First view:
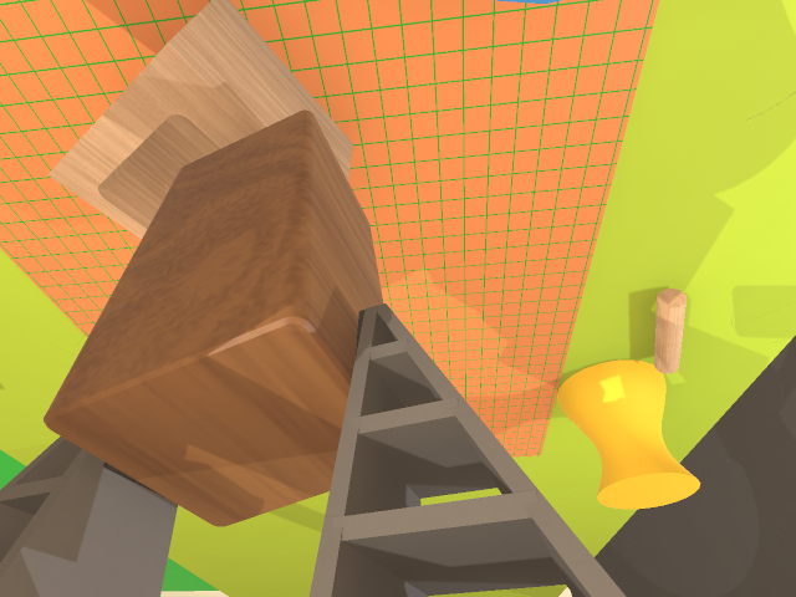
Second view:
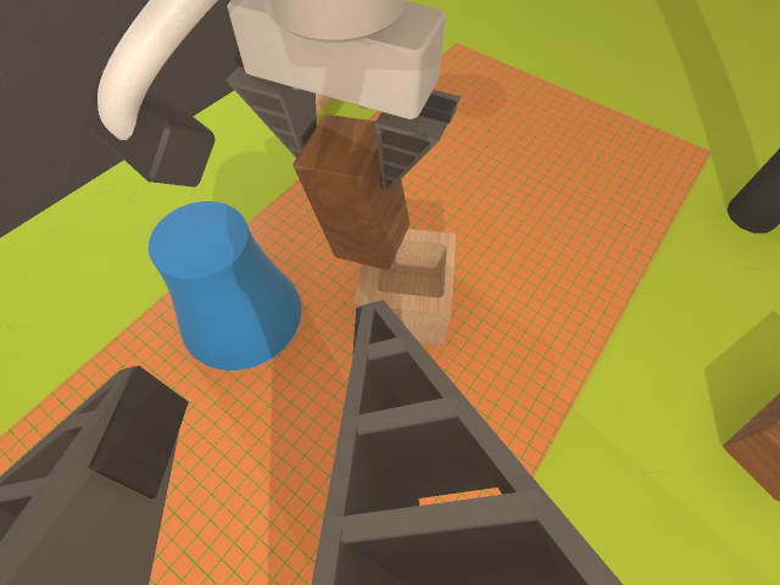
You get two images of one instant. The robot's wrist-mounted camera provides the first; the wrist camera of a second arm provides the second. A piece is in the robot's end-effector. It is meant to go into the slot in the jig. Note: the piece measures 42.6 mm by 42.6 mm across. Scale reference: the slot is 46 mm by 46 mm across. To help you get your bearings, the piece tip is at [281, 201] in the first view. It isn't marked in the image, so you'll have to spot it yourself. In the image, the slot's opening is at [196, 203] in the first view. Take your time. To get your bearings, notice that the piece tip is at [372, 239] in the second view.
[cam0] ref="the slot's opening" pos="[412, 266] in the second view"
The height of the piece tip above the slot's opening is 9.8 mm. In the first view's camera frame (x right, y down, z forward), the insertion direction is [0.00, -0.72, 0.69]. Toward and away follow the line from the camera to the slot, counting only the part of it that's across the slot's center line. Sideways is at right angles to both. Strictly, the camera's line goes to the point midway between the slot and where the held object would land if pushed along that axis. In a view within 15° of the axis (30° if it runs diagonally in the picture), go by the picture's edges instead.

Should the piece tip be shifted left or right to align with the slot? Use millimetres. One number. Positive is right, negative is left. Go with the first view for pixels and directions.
-23.1
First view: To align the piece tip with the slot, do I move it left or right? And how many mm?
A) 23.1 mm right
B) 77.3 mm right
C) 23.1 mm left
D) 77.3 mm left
C
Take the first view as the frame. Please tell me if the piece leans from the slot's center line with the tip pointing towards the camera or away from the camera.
Away
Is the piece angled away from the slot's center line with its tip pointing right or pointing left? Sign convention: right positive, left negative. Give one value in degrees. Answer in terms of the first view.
-3
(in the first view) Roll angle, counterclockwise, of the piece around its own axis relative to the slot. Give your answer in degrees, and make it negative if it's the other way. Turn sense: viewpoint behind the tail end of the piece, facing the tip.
-15
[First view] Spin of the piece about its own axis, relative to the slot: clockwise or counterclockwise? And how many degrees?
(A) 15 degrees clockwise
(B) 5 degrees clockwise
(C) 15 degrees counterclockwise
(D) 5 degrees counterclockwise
A
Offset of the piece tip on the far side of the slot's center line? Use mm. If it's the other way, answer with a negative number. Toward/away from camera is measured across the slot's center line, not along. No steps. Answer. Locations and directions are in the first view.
-23.2
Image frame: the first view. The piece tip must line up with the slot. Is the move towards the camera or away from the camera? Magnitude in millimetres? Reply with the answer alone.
23.2 mm away
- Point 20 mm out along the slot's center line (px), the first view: [176, 241]
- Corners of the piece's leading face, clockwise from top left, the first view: [179, 170], [308, 109], [369, 227], [260, 274]
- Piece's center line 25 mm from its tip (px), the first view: [275, 245]
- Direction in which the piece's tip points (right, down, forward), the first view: [-0.14, -0.63, 0.76]
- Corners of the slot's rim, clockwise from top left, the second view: [384, 237], [447, 244], [443, 298], [376, 291]
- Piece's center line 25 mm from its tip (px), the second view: [364, 216]
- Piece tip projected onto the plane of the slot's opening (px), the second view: [372, 248]
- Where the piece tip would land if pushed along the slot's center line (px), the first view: [286, 183]
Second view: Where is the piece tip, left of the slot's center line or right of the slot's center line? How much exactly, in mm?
29.0 mm left
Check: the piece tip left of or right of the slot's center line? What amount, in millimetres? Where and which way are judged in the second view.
29.0 mm left
